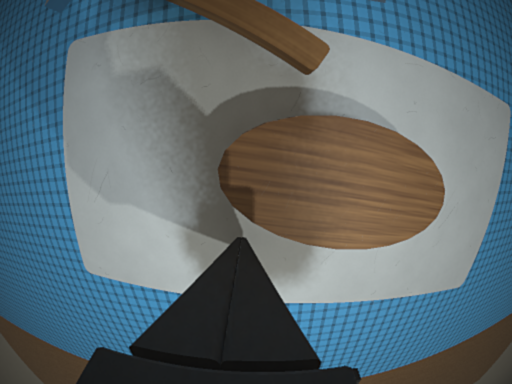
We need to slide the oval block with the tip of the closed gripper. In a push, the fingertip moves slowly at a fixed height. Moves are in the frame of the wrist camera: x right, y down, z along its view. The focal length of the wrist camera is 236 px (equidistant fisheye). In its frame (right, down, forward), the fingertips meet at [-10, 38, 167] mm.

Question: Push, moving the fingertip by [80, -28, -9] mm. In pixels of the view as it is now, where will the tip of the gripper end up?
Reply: [354, 205]

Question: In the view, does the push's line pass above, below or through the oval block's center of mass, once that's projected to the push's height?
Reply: Below it

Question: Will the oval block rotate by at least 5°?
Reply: Yes.
